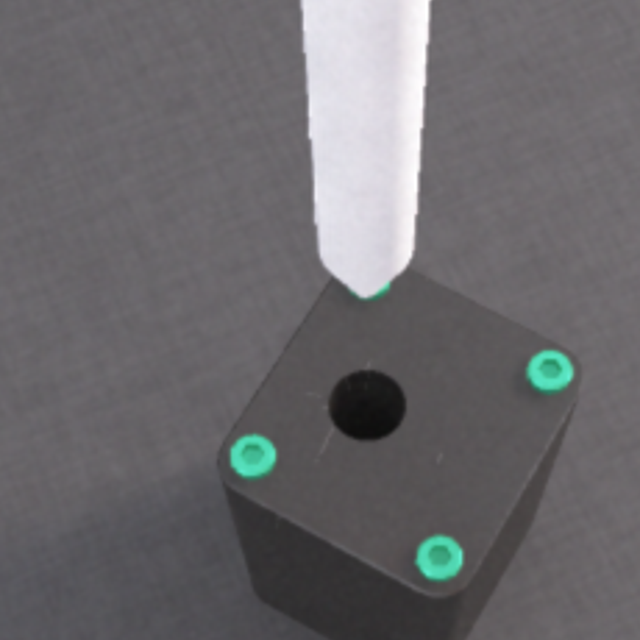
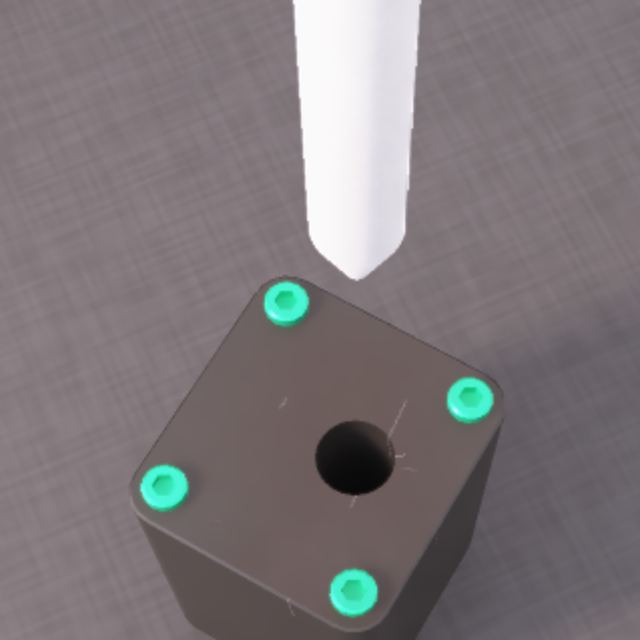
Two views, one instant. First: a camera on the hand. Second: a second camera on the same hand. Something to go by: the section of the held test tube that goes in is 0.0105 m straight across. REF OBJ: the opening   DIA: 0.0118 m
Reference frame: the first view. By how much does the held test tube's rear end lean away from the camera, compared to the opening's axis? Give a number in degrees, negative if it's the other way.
0
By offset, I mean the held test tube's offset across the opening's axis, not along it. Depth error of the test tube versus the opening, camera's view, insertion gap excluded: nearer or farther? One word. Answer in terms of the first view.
nearer
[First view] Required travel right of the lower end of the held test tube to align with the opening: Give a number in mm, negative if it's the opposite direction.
0.3
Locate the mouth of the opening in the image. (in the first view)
(367, 405)
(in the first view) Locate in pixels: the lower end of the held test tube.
(365, 287)
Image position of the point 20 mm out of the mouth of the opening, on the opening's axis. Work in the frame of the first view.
(367, 342)
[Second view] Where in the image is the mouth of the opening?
(355, 457)
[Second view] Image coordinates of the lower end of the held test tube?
(357, 269)
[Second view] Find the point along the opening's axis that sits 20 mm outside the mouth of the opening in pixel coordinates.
(355, 399)
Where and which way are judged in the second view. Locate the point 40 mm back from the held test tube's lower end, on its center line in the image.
(357, 26)
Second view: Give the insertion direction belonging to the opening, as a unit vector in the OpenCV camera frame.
[0.00, 0.28, 0.96]
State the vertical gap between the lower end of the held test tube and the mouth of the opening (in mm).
43.8 mm
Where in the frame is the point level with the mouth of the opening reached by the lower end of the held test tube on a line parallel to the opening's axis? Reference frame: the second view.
(357, 423)
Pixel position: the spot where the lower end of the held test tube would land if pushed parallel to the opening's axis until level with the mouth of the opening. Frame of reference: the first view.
(365, 438)
